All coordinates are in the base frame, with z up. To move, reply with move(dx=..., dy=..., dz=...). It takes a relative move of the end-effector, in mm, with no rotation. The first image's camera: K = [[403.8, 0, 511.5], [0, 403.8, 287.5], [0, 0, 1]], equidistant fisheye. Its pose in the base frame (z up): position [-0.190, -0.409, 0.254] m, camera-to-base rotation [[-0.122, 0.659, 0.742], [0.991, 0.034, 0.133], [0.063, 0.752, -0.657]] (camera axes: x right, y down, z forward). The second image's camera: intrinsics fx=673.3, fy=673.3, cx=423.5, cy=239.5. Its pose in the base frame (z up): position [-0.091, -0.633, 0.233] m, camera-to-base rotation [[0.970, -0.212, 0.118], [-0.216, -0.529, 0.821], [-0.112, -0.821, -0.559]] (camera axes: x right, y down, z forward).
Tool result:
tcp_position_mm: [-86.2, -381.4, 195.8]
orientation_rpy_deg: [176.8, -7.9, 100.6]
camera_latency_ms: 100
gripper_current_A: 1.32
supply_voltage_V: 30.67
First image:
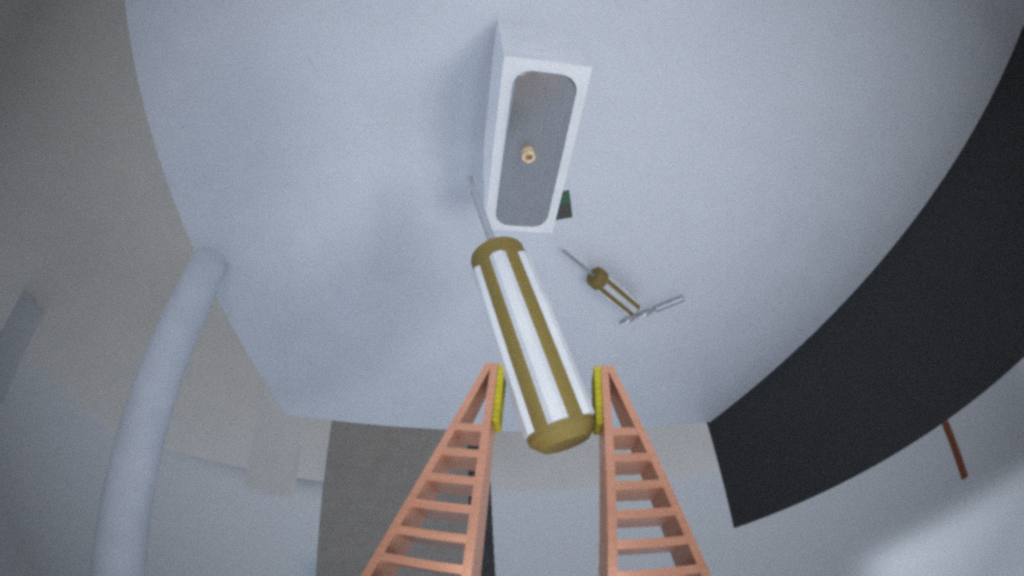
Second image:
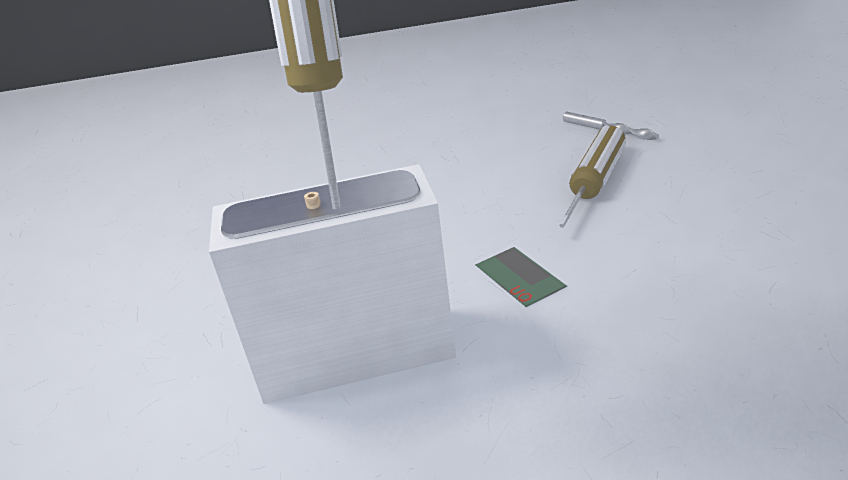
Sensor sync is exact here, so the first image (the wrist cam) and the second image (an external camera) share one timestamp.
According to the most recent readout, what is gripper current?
1.32 A
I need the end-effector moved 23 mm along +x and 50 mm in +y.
move(dx=23.0, dy=50.0, dz=0.0)
